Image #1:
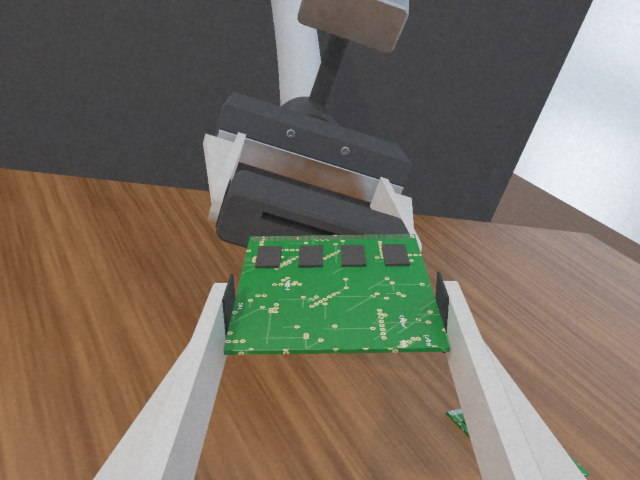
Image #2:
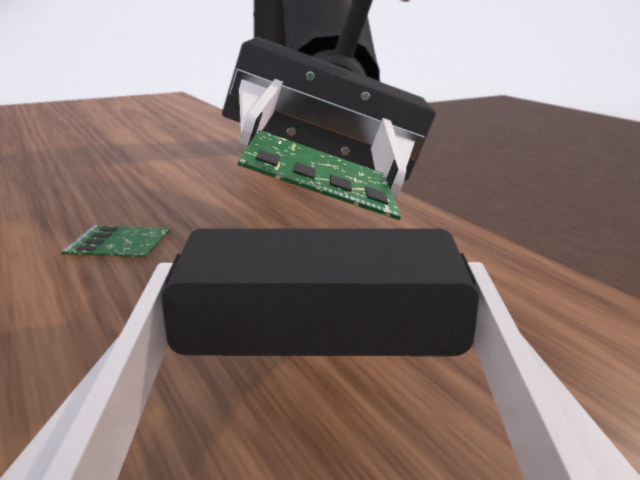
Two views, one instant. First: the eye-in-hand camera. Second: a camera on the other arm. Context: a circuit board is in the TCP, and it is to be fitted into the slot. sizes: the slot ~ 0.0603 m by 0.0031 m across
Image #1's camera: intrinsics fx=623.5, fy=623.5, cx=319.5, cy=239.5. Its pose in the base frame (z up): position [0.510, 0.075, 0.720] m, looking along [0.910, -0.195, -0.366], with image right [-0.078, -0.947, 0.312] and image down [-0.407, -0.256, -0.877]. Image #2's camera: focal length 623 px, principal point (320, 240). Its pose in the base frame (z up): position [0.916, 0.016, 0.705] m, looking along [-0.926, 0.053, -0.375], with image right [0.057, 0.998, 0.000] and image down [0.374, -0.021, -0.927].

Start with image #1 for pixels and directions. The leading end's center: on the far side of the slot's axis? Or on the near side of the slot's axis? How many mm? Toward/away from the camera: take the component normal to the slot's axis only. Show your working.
Image #1: leading end at (332, 237), slot at (334, 236)
Image #2: leading end at (320, 191), slot at (303, 245)
Let g be the gap along the axis, d the offset away from image #1's camera, and s the offset to the right in image #1
s ≈ -0.7 mm
In image #1 it looks 0.1 mm out along the axis: 0.34 g + 0.94 d = 0.1
In image #2 it looks 18.8 mm out along the axis: 0.44 g - 0.83 d + 0.35 s = 18.8
Solving: g = 25.8 mm, d = -9.2 mm
Answer: near side, 9.2 mm
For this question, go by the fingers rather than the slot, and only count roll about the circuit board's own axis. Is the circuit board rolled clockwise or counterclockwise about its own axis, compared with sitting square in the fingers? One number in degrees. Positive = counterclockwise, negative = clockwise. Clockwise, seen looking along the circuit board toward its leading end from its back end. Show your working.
Across its leading end, its midline runs from (252, 238) to (412, 235)
Square in the fingers, that would run from (252, 238) to (412, 235)
So it's rolled about 0°
Answer: 0
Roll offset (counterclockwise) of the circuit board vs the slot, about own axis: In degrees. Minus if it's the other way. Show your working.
Across its leading end, its midline runs from (252, 238) to (412, 235)
Matched to the slot, that would run from (255, 214) to (406, 259)
So it's rolled about 19° counterclockwise
Answer: 19
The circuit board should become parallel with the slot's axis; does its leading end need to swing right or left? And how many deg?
left, 3°
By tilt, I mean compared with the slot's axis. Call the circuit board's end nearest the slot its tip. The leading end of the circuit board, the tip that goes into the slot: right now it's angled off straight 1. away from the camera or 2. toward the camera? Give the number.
2
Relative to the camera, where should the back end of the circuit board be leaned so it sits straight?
Toward the camera
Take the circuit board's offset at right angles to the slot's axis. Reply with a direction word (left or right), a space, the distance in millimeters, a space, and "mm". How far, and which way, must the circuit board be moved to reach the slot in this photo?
right 0.7 mm
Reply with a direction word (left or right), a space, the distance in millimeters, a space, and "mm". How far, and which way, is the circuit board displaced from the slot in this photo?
left 0.7 mm
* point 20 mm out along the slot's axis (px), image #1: (337, 254)
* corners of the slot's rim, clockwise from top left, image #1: (263, 211), (405, 254), (402, 260), (260, 218)
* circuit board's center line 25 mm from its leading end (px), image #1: (333, 270)
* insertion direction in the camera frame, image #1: [-0.03, -0.34, 0.94]
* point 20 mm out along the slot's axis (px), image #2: (305, 219)
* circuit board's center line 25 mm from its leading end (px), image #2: (320, 174)
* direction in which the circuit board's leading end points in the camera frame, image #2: [-0.01, 0.32, -0.95]
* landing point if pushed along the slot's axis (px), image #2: (319, 221)
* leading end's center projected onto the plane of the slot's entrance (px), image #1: (328, 215)
